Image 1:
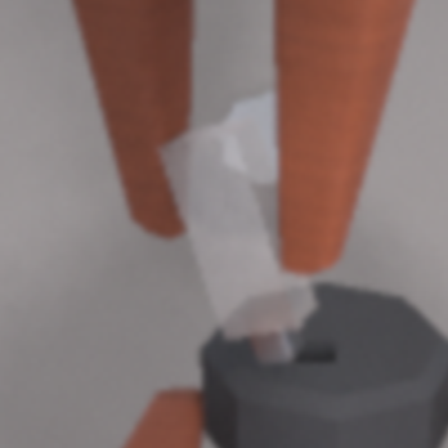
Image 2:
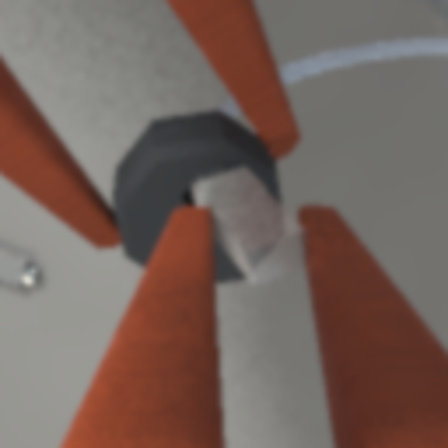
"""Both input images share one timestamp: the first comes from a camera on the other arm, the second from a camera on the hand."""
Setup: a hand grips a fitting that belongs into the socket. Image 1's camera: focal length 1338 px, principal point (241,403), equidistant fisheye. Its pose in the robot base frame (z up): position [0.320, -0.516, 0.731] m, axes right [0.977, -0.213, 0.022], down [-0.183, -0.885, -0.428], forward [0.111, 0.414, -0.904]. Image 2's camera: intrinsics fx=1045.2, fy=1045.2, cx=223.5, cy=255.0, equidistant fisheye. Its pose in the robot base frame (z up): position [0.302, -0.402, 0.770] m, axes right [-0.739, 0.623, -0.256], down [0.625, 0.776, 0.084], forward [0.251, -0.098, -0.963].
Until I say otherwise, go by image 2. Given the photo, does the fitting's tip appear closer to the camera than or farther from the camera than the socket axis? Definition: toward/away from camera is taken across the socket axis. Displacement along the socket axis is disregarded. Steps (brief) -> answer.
Image 2: tip at (211,180), socket at (199,199)
Image 1: tip at (282,355), socket at (313,351)
Let g be the gap along the axis, d the offset away from image 2's camera, and s the offset to the right in image 2
s ≈ 2.5 mm
In image 2 it looks -3.6 mm out along the axis: 0.48 g + 0.88 d - 0.01 s = -3.6
In image 1 it looks -0.7 mm out along the axis: 0.86 g + 0.46 d + 0.22 s = -0.7
Solving: g = 1.0 mm, d = -4.6 mm
=> closer
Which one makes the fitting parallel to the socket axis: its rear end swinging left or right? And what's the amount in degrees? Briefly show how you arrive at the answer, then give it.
Tip at (211,180)
30 mm back along its center line: (274,251)
If it were straight, that would be at (215,260)
The difference has a component of 59.2 px right
At about 5.66 px/mm, that's 59.2 / 5.66 = 10.5 mm
Its rear end leans asin(10.5 / 30) = 20° that way, so its tip points left
=> 20° left
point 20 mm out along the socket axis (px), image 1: (317,221)
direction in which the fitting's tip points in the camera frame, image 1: [0.31, 0.87, 0.38]
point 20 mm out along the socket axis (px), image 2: (201,250)
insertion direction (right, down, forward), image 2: [-0.03, -0.53, 0.85]
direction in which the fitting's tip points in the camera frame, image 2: [-0.38, -0.48, 0.79]
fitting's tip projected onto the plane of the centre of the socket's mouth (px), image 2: (211,178)
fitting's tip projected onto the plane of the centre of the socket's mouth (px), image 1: (281,362)
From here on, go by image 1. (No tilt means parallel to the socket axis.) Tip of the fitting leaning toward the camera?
Yes
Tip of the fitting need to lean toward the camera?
No
